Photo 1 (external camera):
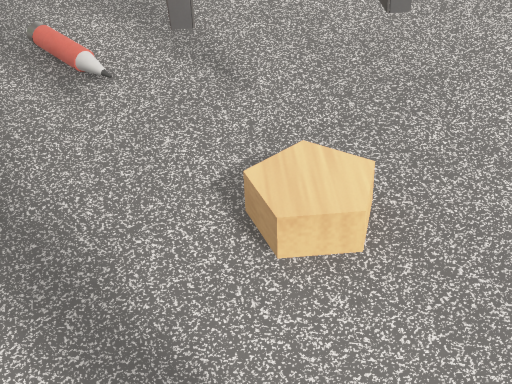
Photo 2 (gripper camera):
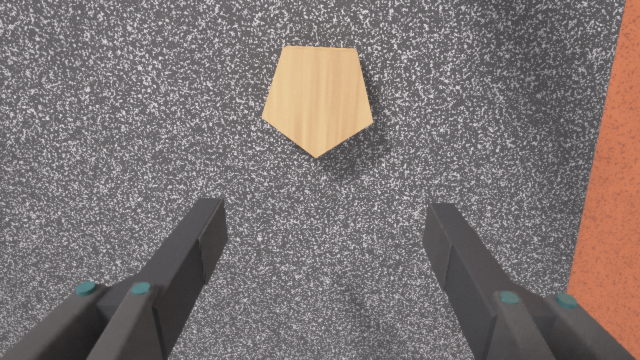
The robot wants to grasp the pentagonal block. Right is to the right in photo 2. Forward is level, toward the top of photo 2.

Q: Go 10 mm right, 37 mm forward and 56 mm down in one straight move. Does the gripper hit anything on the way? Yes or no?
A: No
